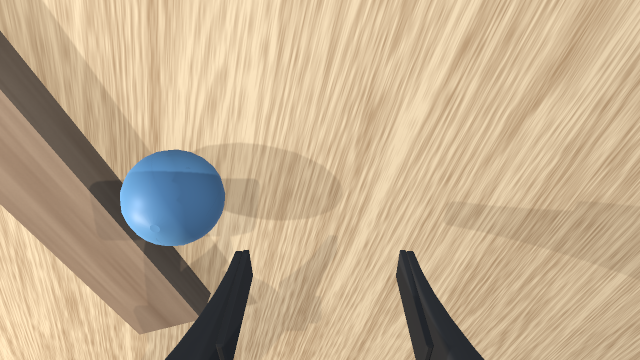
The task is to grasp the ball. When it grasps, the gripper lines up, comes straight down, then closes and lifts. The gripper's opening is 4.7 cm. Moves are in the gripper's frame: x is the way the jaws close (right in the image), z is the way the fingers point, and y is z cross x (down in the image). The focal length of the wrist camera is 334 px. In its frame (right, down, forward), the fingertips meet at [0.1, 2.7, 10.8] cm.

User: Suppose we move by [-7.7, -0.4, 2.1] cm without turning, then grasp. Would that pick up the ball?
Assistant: No

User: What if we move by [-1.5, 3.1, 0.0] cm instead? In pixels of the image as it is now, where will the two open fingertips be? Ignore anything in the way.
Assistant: [219, 322] and [346, 323]

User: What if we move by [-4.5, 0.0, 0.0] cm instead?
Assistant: [112, 262] and [257, 262]

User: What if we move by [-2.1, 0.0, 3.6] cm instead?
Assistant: [216, 198] and [329, 198]

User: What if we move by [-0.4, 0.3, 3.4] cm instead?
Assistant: [259, 207] and [372, 207]

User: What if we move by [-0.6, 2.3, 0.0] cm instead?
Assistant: [242, 309] and [373, 310]

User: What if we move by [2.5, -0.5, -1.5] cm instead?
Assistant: [331, 288] and [502, 289]
